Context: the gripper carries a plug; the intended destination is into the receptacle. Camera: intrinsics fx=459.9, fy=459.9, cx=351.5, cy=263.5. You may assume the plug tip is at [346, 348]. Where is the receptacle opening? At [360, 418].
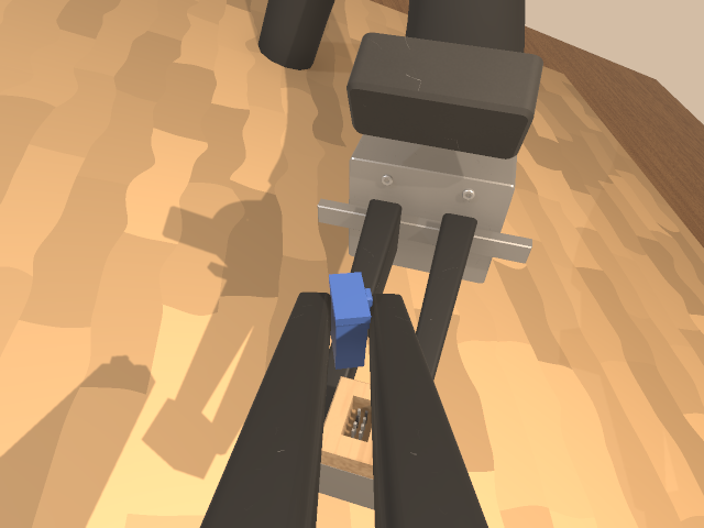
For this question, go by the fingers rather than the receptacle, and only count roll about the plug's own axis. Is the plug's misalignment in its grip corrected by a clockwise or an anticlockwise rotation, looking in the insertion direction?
Clockwise
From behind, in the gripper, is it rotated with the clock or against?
against
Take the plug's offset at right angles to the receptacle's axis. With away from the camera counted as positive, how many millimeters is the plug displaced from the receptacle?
4.2 mm
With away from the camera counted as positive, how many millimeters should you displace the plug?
-4.2 mm
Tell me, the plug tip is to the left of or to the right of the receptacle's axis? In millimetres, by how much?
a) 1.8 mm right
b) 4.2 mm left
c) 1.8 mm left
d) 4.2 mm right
b
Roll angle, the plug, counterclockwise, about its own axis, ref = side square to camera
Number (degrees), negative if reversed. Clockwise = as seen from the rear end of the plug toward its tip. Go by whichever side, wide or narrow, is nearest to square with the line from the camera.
9.9
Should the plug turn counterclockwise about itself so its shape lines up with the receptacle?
No
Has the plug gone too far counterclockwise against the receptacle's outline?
Yes
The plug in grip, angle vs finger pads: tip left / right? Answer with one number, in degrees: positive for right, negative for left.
-1.0
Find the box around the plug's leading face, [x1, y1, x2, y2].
[330, 328, 364, 370]
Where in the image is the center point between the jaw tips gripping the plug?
[350, 310]
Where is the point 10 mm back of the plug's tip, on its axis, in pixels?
[347, 321]
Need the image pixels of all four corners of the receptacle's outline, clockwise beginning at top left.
[353, 395], [378, 402], [367, 442], [340, 434]
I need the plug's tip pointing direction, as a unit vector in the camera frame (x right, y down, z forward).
[-0.03, 0.73, 0.69]
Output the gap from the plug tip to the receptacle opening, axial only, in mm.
24.3
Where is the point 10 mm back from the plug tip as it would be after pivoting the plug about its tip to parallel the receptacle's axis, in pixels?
[347, 321]
